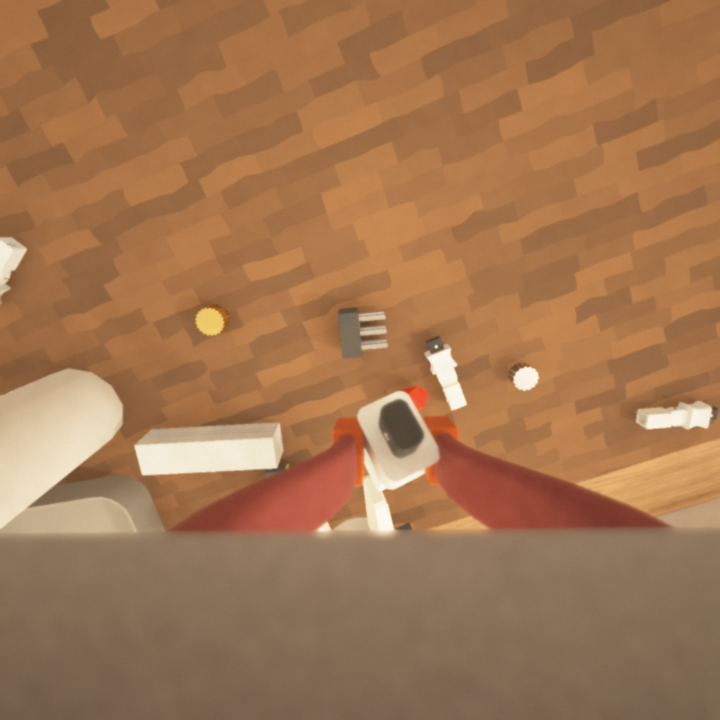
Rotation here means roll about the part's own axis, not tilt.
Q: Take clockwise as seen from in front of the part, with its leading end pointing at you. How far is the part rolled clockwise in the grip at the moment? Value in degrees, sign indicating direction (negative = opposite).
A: 25.6
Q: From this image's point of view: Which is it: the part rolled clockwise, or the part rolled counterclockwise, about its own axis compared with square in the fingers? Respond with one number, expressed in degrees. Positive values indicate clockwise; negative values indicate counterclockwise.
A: -25.6
